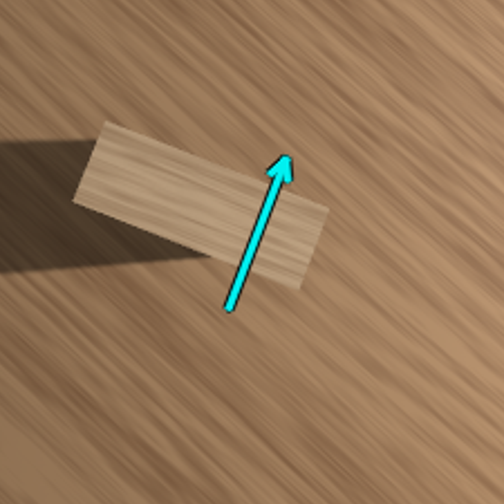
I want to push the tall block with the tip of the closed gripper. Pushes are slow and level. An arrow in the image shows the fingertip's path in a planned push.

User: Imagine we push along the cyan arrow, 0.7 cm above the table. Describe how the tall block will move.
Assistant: It slides, and turns counterclockwise by about 50° (seen from above).
